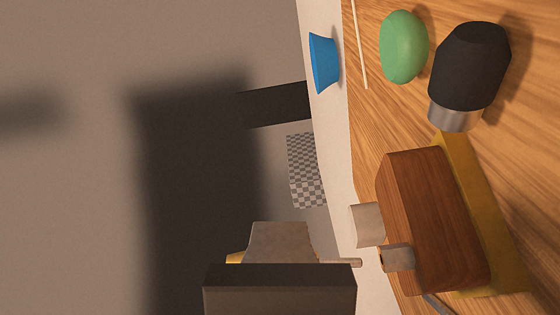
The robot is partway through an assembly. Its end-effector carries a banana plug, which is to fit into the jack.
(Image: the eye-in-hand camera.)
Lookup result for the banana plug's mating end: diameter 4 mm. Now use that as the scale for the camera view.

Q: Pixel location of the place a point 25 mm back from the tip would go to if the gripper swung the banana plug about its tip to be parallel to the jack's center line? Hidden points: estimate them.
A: (300, 270)

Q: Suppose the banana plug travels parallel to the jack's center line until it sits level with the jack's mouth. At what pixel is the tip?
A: (381, 259)

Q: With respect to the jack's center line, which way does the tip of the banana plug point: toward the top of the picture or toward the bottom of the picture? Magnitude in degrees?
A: 7° down

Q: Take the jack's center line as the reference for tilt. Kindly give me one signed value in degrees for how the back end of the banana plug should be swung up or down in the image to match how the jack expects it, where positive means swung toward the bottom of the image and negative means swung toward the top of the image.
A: +7°

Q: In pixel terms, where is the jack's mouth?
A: (381, 259)

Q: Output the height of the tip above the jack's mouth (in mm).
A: 8.1

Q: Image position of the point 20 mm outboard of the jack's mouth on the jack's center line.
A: (332, 266)

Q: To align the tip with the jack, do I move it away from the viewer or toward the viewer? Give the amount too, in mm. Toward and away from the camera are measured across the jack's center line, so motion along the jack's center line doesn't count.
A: Unclear from this view: somewhere between 5.0 mm toward and 5.0 mm away. I'd look again from closer, or from another side.

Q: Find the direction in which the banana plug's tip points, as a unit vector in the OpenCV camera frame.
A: [1.00, 0.00, 0.00]

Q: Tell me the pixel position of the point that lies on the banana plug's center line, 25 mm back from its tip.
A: (300, 262)

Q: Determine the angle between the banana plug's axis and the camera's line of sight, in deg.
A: 76

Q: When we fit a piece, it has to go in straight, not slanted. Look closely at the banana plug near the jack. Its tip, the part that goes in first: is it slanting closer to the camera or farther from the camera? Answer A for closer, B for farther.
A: B

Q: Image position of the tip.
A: (361, 262)

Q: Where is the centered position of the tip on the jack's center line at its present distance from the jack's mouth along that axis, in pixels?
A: (361, 262)
